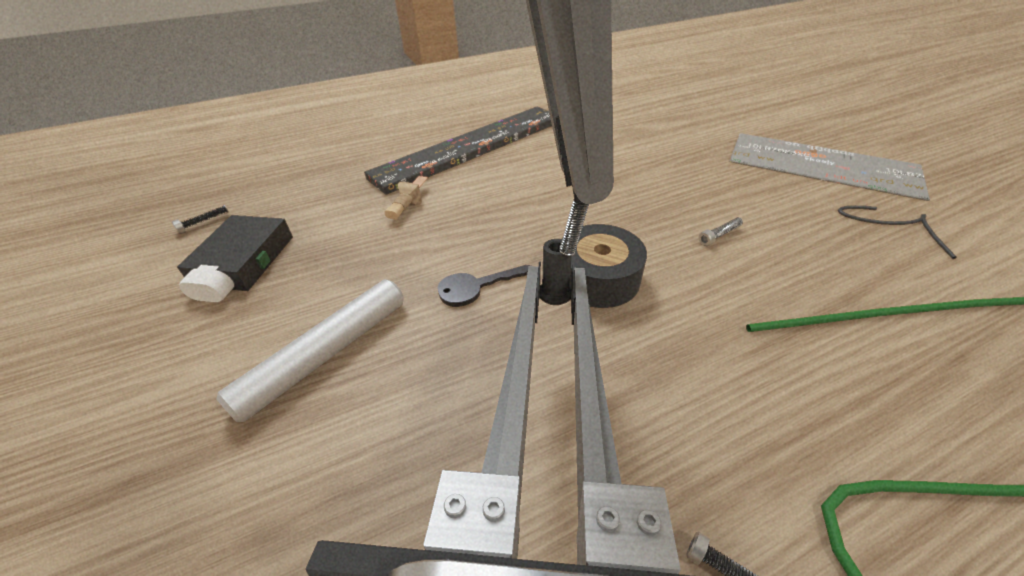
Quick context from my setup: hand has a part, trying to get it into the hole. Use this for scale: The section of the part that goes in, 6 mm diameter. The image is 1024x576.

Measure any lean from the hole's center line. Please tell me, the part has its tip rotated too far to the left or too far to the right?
Too far to the left.
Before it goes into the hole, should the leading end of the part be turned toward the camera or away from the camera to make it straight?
away
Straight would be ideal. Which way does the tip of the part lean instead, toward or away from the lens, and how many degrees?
Toward the lens, 8°
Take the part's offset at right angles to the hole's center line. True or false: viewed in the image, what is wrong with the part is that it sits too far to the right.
True
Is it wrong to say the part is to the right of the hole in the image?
No
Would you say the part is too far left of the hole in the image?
No
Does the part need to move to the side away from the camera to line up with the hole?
Yes
